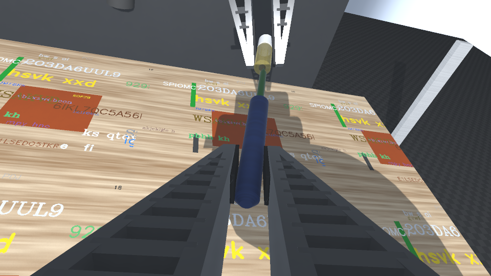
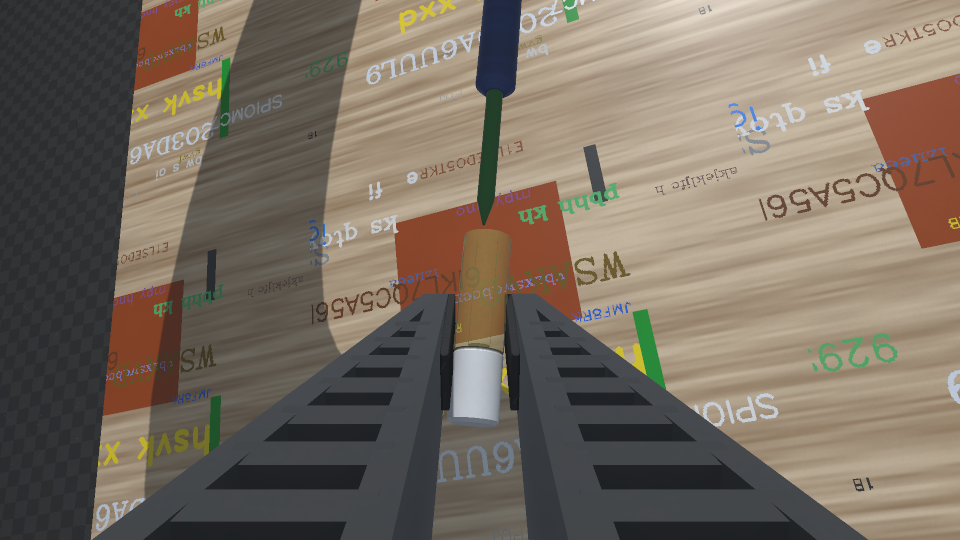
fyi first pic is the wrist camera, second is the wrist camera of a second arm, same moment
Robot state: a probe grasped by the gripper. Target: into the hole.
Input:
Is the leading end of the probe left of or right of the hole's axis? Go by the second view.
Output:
left
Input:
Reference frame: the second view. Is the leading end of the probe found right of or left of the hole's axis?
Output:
left
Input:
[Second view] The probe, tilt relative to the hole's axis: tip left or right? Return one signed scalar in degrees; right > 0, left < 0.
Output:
0
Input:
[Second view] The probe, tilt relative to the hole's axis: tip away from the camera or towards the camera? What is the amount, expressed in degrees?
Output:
0°
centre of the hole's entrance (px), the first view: (262, 67)
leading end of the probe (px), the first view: (263, 68)
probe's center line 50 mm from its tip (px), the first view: (254, 138)
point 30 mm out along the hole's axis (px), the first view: (257, 103)
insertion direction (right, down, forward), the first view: [0.11, -0.65, 0.75]
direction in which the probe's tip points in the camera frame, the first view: [0.11, -0.65, 0.75]
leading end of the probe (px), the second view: (483, 224)
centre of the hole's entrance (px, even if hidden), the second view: (487, 238)
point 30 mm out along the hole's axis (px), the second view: (499, 91)
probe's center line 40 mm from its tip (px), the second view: (499, 36)
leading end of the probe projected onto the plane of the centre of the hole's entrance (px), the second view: (482, 236)
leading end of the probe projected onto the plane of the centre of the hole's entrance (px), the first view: (264, 66)
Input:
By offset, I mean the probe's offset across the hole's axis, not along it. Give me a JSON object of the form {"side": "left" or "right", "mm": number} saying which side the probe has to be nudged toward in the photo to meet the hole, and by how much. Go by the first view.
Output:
{"side": "left", "mm": 0.8}
